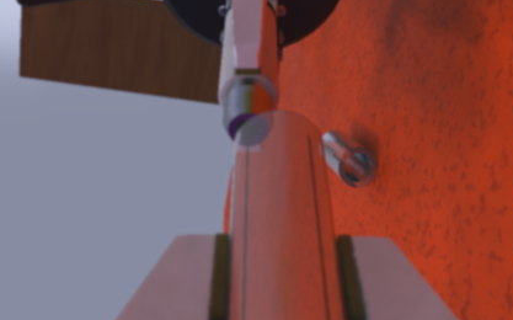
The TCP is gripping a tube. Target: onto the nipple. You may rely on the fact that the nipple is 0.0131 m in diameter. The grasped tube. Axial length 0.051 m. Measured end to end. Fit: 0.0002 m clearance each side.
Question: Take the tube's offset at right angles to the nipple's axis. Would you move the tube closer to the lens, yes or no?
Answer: No

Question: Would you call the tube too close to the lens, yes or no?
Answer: Yes

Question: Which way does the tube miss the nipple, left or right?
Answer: right

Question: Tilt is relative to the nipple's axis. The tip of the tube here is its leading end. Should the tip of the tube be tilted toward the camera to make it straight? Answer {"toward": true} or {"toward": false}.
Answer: {"toward": false}

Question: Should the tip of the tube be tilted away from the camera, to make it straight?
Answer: Yes
